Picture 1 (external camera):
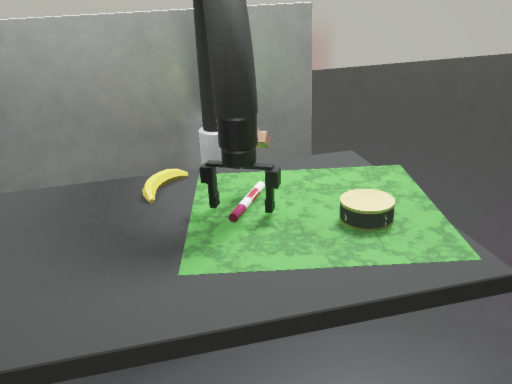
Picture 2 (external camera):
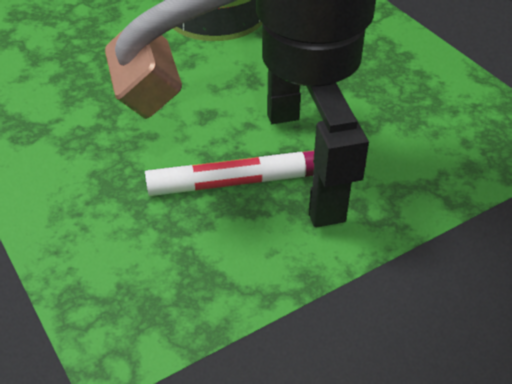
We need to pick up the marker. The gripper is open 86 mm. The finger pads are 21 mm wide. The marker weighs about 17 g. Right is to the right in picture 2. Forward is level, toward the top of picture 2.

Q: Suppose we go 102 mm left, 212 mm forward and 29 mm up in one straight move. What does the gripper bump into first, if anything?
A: The marker
